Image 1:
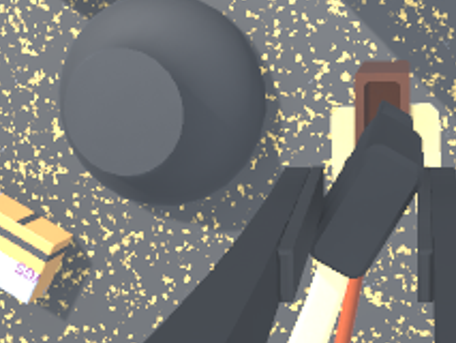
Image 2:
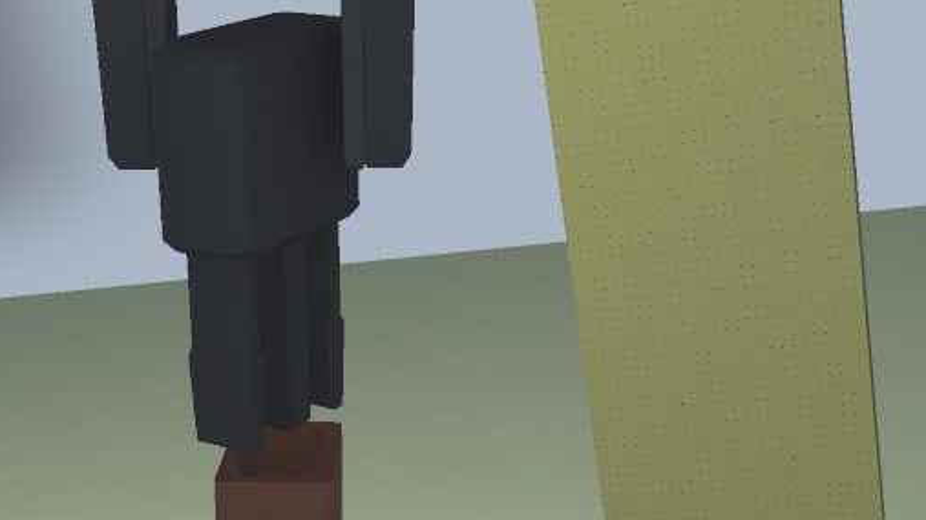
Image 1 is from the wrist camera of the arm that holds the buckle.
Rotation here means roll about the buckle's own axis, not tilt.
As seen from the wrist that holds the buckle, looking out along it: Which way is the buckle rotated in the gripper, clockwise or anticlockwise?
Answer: Clockwise
